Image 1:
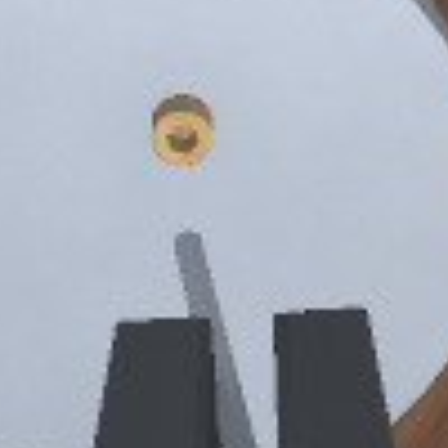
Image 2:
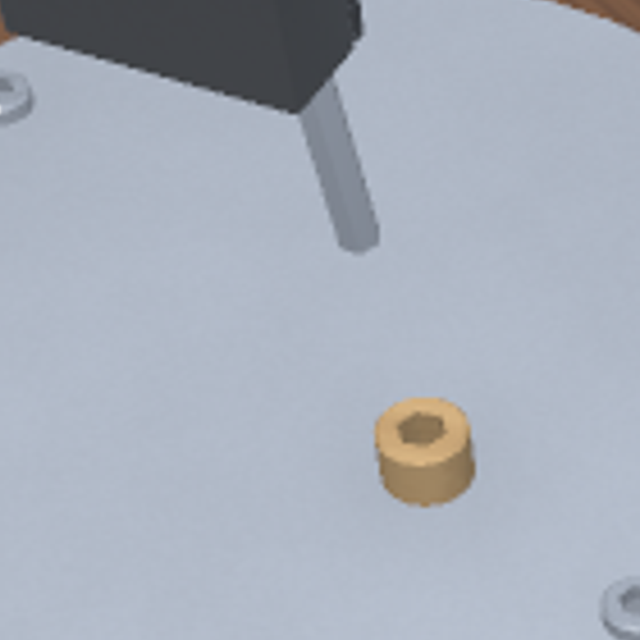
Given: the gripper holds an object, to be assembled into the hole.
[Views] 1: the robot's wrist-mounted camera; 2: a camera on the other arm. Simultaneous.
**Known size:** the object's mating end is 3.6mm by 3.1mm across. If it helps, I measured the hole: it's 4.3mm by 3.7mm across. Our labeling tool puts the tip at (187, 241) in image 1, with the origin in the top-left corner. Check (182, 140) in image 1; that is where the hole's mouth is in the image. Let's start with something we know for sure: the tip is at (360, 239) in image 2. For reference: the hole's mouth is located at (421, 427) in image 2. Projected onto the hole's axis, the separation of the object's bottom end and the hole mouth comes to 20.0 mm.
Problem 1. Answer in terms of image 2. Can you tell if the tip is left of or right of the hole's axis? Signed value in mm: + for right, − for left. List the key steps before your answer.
Tip at (360, 239), hole at (421, 427)
Gap along the axis ≈ 20.0 mm
Pushed straight in, it lands at (390, 421)
Its miss has a component of 30.0 px left
Scale that way ≈ 12.01 px/mm
Offset = 30.0 / 12.01 = 2.5 mm
=> -2.5
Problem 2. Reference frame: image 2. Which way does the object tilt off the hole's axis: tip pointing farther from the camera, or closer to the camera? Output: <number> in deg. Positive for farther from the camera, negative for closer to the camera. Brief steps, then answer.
Tip at (360, 239)
10 mm back along its center line: (332, 149)
If it were straight, that would be at (343, 138)
The difference has a component of 8.6 px closer to the camera
At about 8.68 px/mm, that's 8.6 / 8.68 = 1.0 mm
Its back end leans asin(1.0 / 10) = 6° that way, so its tip points farther from the camera
=> 6
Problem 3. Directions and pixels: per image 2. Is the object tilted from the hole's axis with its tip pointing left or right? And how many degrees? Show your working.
Tip at (360, 239)
10 mm back along its center line: (332, 149)
If it were straight, that would be at (343, 138)
The difference has a component of 12.6 px left
At about 13.33 px/mm, that's 12.6 / 13.33 = 0.9 mm
Its back end leans asin(0.9 / 10) = 5° that way, so its tip points right
=> right, 5 degrees
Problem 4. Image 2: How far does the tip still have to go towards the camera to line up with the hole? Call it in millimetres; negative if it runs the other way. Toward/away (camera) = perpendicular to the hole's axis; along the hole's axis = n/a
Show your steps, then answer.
Image 2: tip at (360, 239), hole at (421, 427)
Image 1: tip at (187, 241), hole at (182, 140)
Let g be the gap along the axis, d the offset away from image 2's camera, and s the offset to the right in image 2
s ≈ -2.5 mm
In image 2 it looks 15.0 mm out along the axis: 0.71 g + 0.7 d = 15.0
In image 1 it looks 0.6 mm across the axis (right is positive): -0.78 d - 0.62 s = 0.6
Solving: g = 19.9 mm, d = 1.2 mm
=> 1.2
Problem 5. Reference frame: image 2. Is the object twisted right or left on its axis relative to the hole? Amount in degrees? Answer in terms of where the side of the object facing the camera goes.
Can't tell exactly from this view: probably between 27 degrees left and 8 degrees right. I'd look again from closer, or from another side.
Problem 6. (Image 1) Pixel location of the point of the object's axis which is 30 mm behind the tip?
(227, 399)
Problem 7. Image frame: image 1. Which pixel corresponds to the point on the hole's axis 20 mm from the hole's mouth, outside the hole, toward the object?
(182, 222)
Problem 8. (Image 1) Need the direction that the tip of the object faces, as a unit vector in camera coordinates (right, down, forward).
[-0.23, -0.51, 0.83]
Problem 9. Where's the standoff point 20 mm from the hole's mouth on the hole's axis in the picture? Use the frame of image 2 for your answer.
(393, 245)
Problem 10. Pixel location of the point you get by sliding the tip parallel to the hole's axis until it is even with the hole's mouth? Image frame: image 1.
(186, 158)
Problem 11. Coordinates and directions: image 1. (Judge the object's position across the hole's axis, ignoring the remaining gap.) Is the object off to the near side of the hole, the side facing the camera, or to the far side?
far
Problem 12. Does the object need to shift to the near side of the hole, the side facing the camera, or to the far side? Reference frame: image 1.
near
